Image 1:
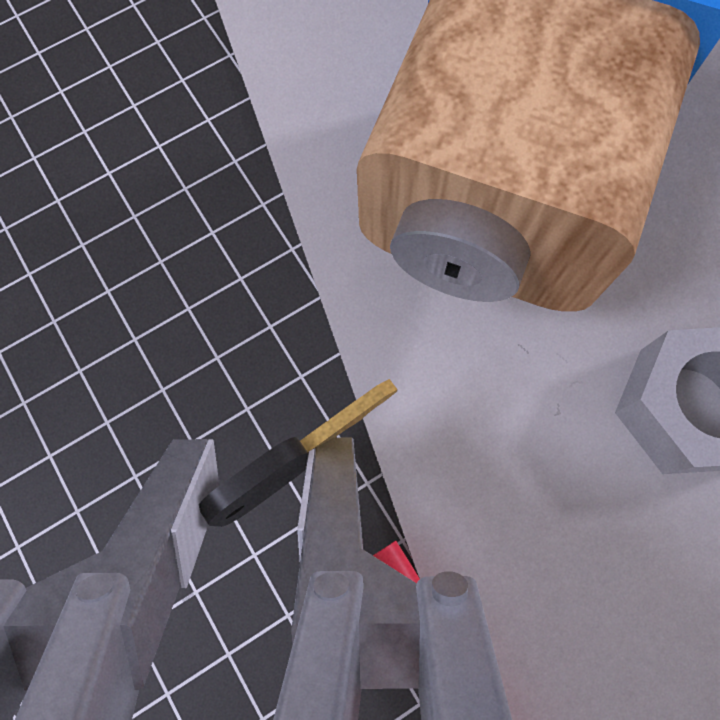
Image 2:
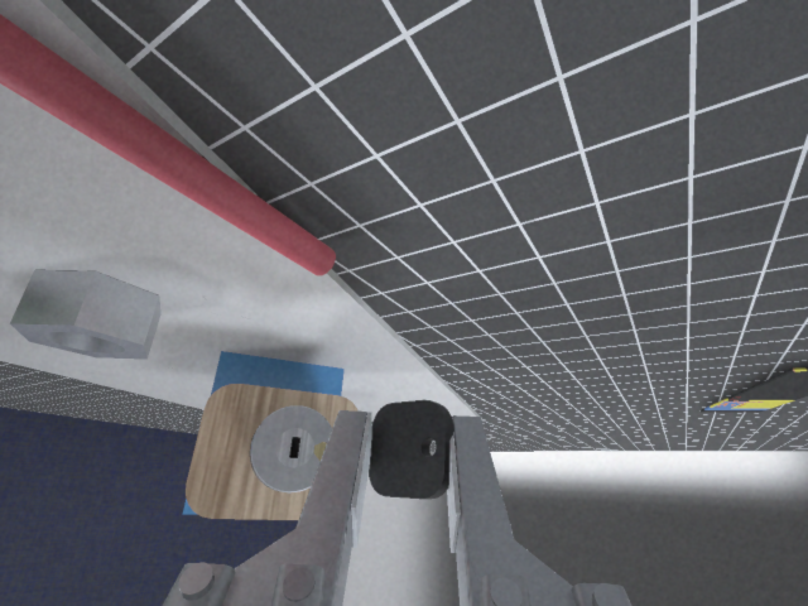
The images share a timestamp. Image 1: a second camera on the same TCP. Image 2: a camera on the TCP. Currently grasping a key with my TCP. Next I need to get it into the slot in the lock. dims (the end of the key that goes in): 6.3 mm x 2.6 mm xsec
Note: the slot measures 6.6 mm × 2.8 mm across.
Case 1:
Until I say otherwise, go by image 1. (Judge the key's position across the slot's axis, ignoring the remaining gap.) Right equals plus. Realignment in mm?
3 mm
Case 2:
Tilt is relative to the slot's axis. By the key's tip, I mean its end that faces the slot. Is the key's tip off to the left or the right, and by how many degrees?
The right, 32.3°
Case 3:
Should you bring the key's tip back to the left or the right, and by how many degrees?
The left, 32.3°
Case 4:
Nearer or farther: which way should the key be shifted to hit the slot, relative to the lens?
Farther
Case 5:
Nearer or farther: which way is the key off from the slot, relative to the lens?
Nearer
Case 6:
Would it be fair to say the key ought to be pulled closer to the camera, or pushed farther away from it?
pushed
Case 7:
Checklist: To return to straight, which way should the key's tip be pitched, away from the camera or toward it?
The tip should be pitched 1.6° away from the camera.
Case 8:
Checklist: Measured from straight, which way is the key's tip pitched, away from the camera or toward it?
The tip is pitched 1.6° toward the camera.
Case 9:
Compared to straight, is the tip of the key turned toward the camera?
Yes
